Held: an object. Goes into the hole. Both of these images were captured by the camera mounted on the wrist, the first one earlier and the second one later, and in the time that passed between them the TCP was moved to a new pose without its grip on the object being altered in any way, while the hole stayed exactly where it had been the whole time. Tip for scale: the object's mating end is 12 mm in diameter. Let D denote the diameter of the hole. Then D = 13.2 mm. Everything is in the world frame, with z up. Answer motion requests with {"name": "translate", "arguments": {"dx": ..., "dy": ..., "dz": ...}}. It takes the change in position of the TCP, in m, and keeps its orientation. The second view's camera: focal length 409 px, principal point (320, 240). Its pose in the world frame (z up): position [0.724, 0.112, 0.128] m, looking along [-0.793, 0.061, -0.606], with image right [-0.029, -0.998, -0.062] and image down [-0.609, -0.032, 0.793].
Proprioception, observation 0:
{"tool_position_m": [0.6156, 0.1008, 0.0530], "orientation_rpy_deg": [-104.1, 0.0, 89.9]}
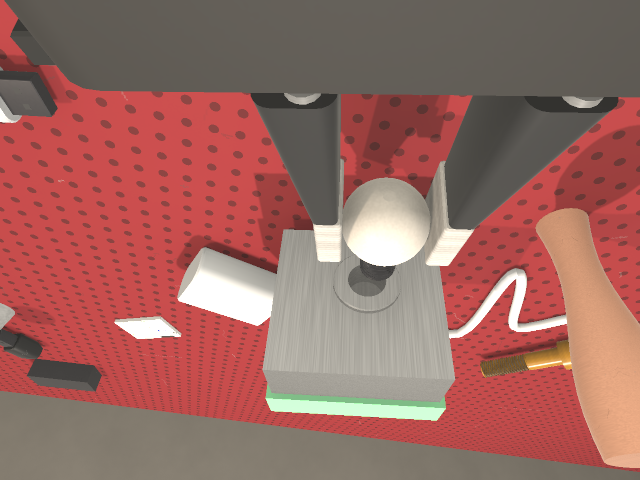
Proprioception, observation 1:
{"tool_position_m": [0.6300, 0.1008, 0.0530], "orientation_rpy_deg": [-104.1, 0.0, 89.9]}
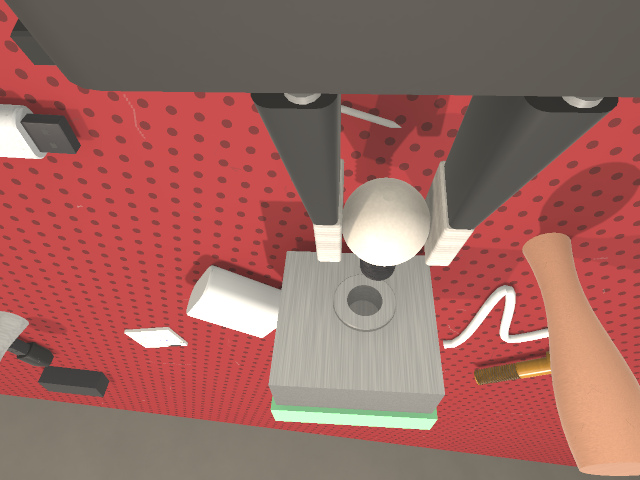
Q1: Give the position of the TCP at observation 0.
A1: [0.6156, 0.1008, 0.0530]
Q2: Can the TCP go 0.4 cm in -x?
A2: {"name": "translate", "arguments": {"dx": -0.0040, "dy": 0.0000, "dz": 0.0000}}
